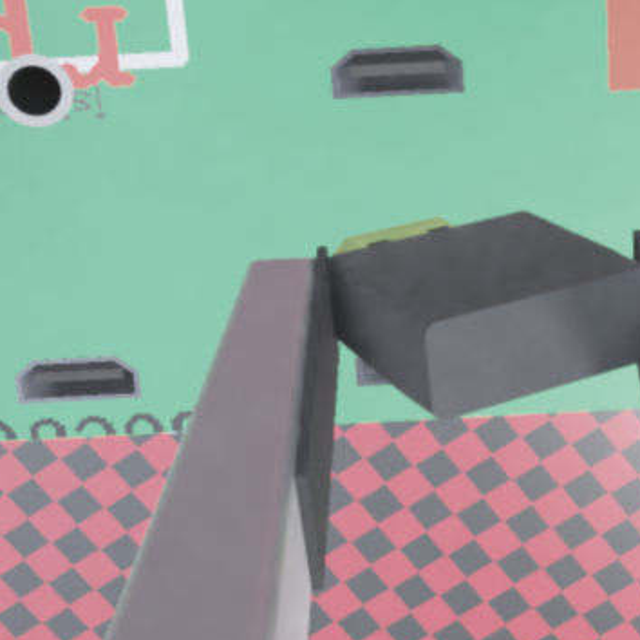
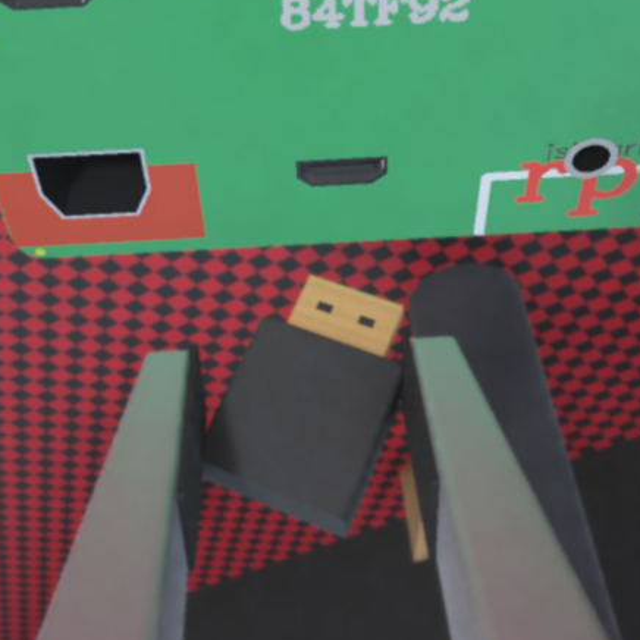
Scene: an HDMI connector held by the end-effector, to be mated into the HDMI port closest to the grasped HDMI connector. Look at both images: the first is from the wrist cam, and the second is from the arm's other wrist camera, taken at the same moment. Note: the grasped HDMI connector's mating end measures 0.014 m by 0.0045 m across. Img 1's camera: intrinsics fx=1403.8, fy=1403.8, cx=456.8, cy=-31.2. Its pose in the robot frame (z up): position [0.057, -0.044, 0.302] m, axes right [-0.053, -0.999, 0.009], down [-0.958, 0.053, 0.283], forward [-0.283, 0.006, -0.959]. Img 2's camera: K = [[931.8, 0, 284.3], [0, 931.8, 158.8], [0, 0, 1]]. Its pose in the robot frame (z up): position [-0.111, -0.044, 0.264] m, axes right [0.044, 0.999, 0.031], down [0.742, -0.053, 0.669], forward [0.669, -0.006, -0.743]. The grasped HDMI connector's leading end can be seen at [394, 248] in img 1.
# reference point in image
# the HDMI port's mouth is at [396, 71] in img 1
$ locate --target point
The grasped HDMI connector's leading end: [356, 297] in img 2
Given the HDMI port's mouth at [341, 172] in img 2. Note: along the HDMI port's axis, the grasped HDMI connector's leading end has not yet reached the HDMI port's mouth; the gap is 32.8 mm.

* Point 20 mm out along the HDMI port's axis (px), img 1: [390, 138]
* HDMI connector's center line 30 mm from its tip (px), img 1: [544, 339]
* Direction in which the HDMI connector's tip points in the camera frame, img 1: [-0.43, -0.06, 0.90]
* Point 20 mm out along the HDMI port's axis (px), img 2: [351, 258]
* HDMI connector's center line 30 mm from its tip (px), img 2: [271, 494]
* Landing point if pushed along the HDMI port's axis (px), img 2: [339, 145]
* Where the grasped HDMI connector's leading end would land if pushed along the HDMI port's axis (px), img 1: [403, 118]
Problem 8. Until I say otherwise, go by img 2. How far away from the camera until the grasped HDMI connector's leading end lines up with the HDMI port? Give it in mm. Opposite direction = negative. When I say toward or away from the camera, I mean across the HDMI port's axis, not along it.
+6.1
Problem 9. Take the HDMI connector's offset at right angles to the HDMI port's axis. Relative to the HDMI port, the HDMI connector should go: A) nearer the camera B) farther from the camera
B
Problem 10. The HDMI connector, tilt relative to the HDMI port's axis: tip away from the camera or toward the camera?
Toward
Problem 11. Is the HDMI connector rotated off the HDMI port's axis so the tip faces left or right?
Right
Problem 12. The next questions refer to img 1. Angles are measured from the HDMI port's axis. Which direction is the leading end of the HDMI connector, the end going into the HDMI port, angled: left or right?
left
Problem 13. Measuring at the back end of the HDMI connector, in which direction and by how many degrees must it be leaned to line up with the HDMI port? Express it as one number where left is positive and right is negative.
+24°
